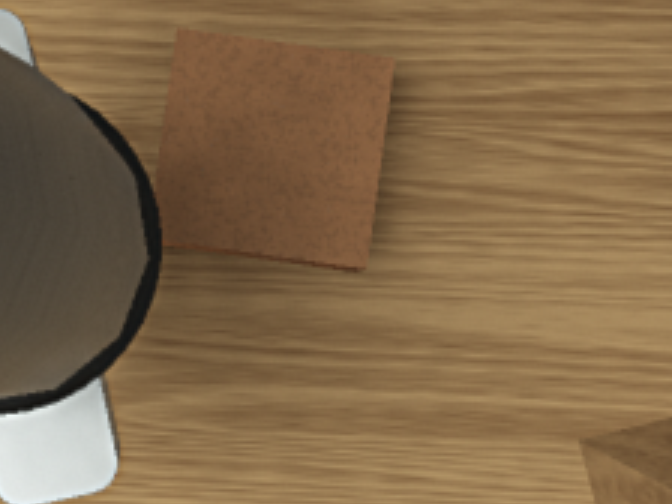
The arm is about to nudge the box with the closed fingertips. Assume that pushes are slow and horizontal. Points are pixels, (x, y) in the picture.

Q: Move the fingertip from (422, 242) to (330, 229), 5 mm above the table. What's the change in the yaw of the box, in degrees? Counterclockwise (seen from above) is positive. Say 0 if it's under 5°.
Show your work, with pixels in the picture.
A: In the picture, it goes mostly left.
The center of mass is at (268, 152). Projected to the push's height, it's at (265, 155).
The push's line passes below the center of mass.
Pushing left, below the center of mass, turns it clockwise.
Answer: -6
